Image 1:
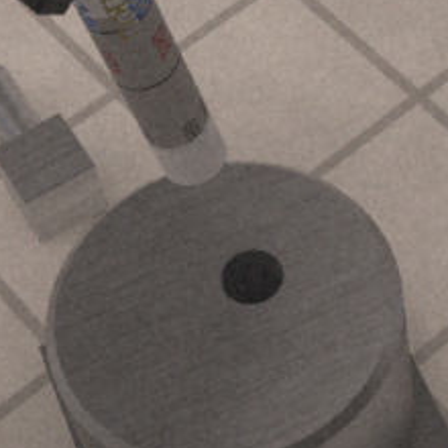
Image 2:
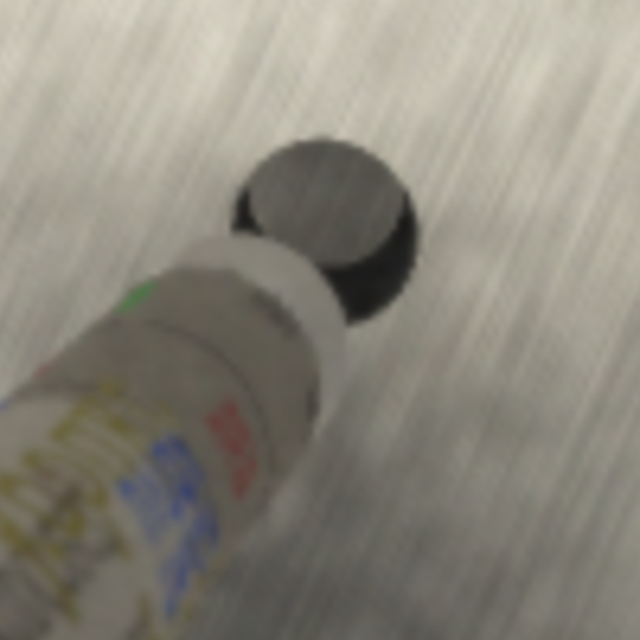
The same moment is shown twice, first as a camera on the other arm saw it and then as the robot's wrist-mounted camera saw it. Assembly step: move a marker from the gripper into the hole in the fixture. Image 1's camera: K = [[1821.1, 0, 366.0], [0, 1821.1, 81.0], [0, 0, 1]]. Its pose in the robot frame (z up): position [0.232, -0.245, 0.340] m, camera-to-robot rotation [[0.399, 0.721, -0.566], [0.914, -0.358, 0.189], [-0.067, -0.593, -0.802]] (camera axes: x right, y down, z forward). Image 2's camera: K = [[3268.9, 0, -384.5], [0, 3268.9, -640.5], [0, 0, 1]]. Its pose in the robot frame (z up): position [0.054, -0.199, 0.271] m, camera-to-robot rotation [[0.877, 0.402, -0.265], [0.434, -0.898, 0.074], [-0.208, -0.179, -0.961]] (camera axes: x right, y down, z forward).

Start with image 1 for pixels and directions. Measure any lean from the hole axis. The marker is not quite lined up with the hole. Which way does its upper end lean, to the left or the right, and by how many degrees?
To the left, 8°
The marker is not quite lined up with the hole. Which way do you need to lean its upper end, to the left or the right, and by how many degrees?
To the right, 8°
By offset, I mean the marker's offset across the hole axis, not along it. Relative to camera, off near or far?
Far
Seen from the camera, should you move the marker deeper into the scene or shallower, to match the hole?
Shallower
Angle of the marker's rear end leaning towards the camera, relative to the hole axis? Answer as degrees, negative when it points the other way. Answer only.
-4
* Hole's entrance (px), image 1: [252, 277]
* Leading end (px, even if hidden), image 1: [196, 161]
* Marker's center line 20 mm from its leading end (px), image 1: [159, 89]
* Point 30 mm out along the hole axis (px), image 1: [231, 187]
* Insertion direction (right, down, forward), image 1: [0.07, 0.59, 0.80]
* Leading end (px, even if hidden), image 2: [244, 339]
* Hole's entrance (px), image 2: [325, 232]
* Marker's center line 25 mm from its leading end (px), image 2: [154, 440]
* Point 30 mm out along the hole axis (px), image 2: [325, 275]
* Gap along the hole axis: 37.3 mm
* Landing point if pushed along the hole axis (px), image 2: [258, 275]
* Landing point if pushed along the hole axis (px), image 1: [225, 274]
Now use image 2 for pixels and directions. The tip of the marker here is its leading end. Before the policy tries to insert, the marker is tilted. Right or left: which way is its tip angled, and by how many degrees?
Right, 8 degrees
